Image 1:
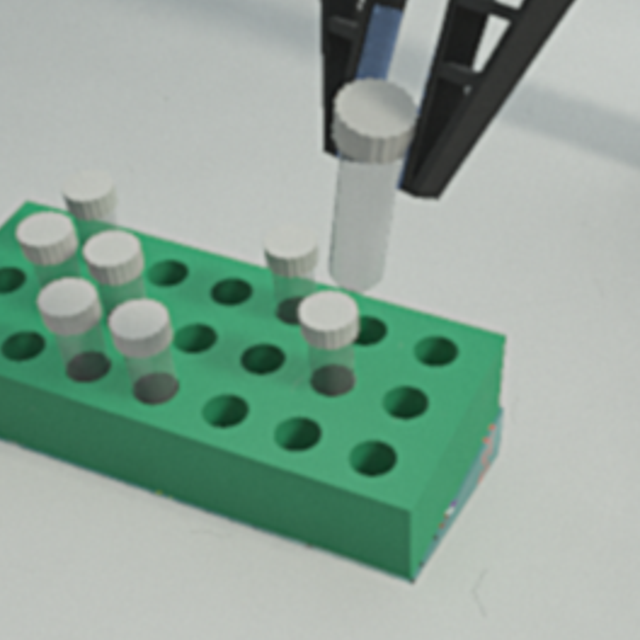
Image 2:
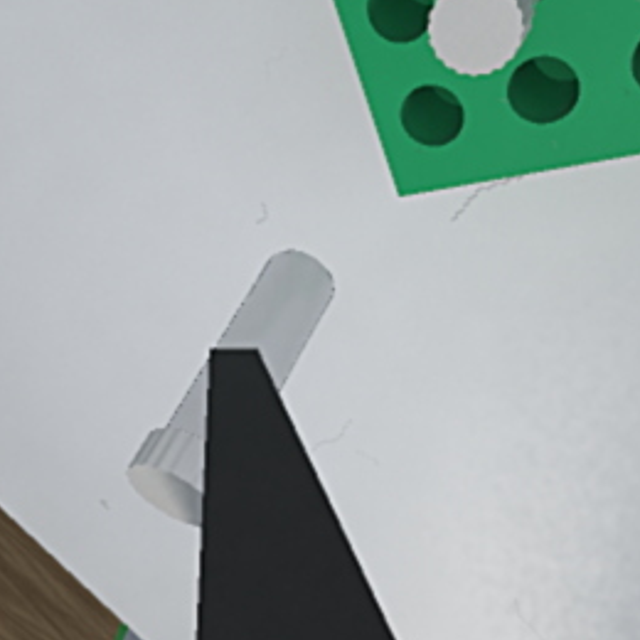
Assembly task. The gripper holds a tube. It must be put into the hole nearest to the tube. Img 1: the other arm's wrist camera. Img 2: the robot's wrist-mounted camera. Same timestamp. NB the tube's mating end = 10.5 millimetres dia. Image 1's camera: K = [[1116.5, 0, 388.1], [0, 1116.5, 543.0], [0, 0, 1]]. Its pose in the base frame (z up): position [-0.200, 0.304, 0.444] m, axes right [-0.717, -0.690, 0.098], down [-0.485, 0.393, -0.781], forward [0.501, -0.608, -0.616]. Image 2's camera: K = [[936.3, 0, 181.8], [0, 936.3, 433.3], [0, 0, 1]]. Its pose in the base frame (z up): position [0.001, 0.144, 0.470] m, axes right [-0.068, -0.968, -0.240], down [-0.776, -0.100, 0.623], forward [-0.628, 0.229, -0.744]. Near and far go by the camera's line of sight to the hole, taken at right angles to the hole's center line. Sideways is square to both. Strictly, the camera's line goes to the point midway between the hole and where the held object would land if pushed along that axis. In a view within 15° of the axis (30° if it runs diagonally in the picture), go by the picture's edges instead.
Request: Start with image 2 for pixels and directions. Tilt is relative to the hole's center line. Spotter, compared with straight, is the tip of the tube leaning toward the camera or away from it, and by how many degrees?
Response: Toward the camera, 11°
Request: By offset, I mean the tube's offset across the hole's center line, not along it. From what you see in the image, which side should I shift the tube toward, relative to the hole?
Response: The right
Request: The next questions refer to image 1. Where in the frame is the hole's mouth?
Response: (372, 458)
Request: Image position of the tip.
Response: (355, 272)
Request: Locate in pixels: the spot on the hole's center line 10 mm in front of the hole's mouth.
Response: (371, 427)
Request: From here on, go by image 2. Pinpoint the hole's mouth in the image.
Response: (431, 116)
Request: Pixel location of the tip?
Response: (302, 275)
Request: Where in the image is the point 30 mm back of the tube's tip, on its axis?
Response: (204, 442)
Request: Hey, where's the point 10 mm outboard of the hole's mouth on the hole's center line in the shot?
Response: (413, 143)
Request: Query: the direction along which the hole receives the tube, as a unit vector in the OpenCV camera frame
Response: [0.47, -0.65, 0.60]
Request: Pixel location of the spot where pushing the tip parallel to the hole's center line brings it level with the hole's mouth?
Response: (422, 108)
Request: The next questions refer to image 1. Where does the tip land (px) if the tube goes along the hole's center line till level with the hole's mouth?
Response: (363, 459)
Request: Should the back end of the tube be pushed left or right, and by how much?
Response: Left, 7°
